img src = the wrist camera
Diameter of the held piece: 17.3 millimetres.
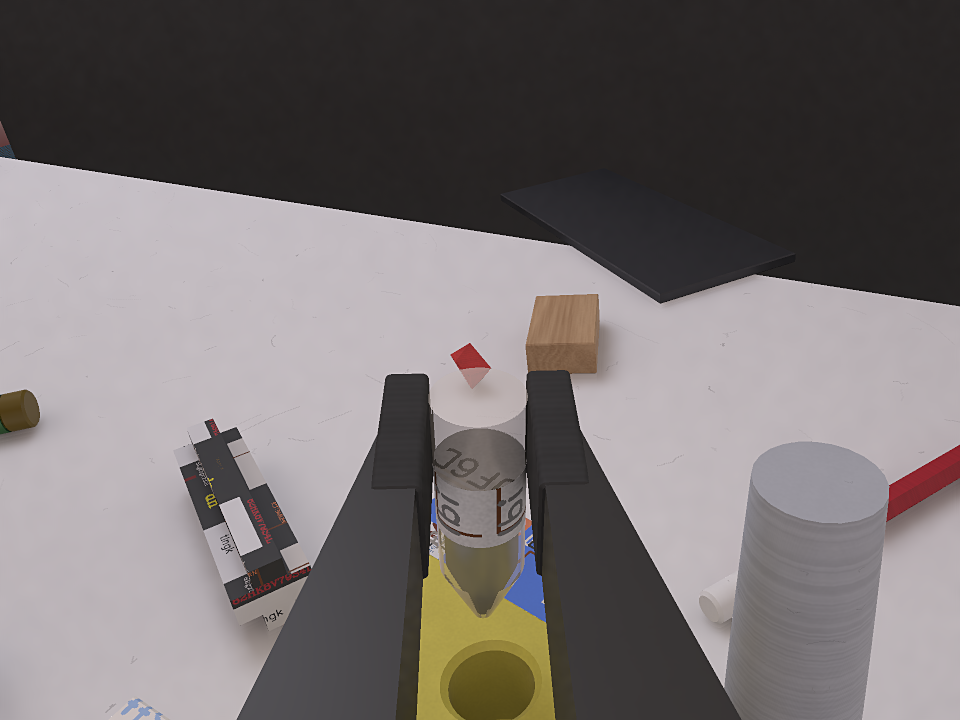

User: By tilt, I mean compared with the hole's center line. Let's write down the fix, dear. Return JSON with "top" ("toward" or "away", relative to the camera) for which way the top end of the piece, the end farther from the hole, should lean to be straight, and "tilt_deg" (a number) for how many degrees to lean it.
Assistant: {"top": "away", "tilt_deg": 4.7}
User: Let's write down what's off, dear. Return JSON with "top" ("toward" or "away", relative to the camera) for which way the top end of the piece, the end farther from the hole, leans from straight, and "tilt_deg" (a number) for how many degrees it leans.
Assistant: {"top": "toward", "tilt_deg": 4.7}
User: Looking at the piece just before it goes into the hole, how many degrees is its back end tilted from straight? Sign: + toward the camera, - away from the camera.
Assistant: +4.7°
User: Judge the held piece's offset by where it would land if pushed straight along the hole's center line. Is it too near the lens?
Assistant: No
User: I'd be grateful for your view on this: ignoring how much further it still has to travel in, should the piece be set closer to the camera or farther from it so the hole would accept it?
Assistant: closer
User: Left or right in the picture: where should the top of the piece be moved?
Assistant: Left
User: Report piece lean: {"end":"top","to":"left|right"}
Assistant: {"end":"top","to":"right"}
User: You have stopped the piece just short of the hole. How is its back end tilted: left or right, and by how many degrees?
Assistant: Right, 5.1°
